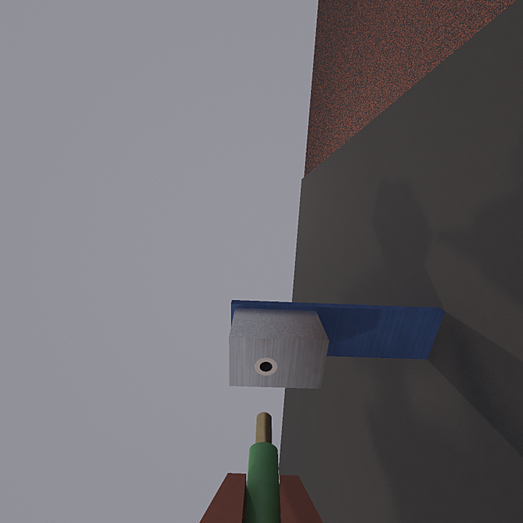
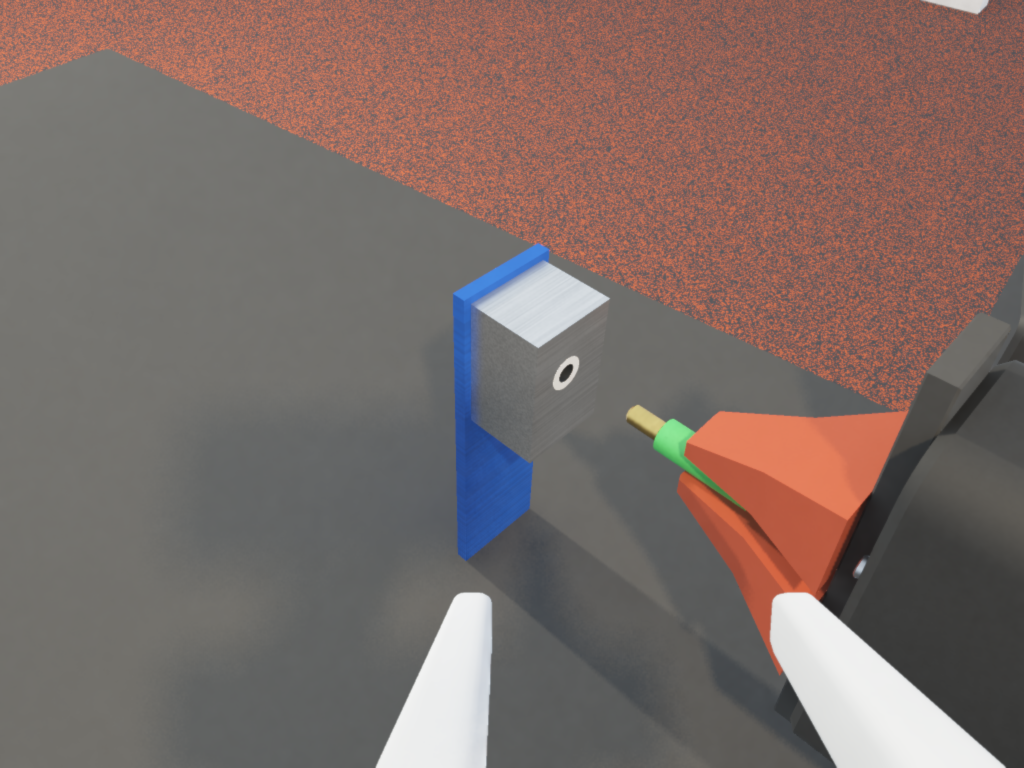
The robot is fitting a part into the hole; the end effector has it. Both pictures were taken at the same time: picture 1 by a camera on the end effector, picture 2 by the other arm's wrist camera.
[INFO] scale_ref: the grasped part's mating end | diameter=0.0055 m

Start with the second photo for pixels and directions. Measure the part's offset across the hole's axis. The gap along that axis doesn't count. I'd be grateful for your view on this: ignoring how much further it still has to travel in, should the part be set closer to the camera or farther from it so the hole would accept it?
farther

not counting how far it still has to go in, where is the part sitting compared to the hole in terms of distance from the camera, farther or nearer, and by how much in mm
nearer, 0.9 mm
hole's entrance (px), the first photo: (265, 366)
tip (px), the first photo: (264, 415)
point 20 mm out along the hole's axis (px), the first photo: (267, 408)
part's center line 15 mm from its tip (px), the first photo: (263, 466)
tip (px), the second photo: (631, 412)
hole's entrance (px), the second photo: (566, 373)
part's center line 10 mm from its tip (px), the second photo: (661, 432)
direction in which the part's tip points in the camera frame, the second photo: [-0.70, -0.49, 0.52]
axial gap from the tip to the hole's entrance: 22.3 mm
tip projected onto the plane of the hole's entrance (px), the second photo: (566, 370)
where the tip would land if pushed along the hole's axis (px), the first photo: (263, 366)

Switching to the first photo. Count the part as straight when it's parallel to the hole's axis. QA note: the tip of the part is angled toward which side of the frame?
Right

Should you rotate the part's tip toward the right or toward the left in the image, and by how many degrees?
Toward the left, 2°
